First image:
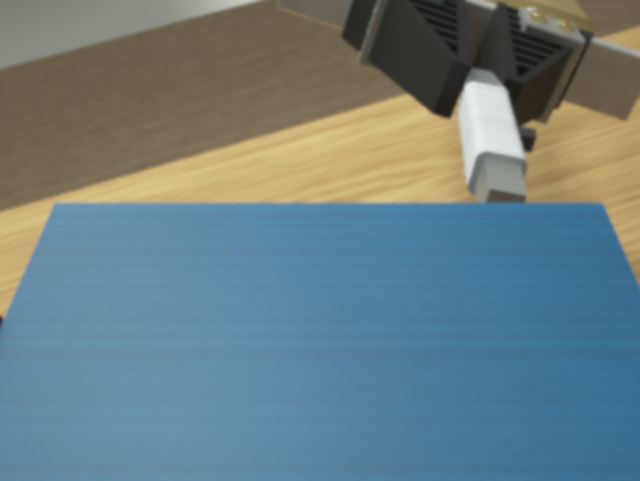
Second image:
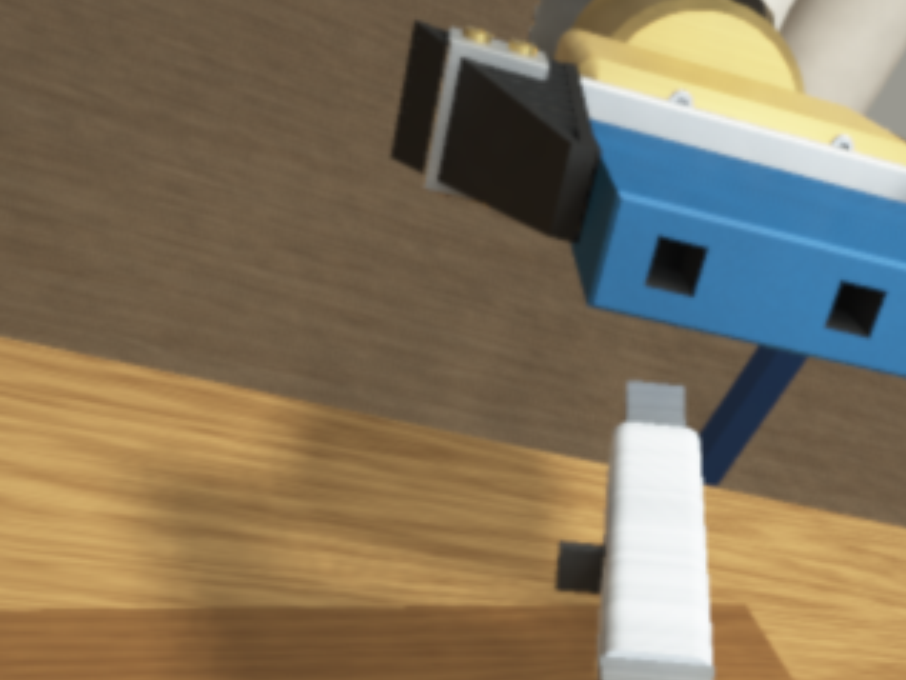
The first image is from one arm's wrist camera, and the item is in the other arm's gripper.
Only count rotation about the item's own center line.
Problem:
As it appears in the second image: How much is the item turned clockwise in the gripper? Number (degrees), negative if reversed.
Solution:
7
